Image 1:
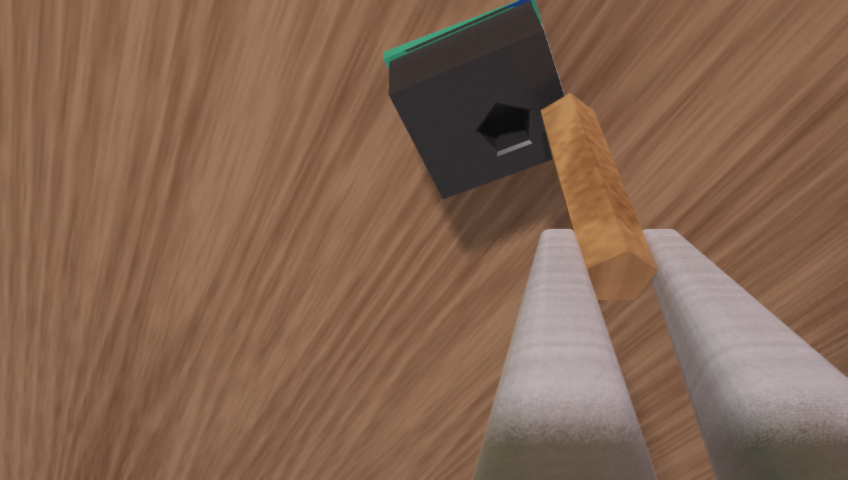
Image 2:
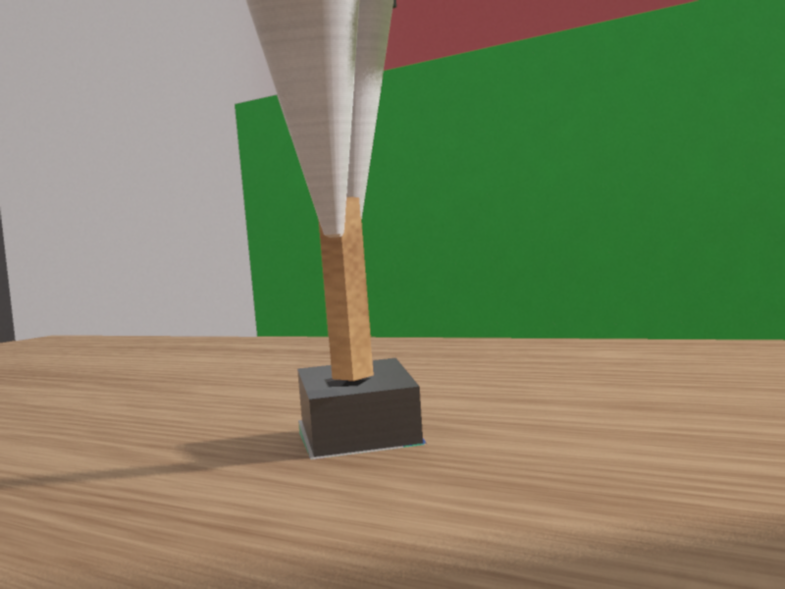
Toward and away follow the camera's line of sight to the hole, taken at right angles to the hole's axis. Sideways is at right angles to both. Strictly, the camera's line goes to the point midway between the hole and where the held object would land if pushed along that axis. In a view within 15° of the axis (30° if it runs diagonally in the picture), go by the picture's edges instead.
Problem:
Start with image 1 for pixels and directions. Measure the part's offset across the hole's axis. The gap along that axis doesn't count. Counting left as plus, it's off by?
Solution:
-15.1 mm
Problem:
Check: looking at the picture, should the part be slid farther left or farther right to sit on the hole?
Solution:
Farther left
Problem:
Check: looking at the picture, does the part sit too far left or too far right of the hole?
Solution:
Too far right
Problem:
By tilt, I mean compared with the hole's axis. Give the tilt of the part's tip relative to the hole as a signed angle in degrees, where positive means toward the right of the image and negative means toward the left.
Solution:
+2.3°
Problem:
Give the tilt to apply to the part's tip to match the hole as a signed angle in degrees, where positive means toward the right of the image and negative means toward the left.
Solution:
-2.3°
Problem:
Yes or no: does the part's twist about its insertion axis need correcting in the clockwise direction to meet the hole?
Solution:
No
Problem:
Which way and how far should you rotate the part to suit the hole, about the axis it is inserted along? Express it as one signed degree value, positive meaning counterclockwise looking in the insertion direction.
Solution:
+23.4°
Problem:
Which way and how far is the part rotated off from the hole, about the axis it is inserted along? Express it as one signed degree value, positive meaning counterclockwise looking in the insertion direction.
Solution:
-23.4°
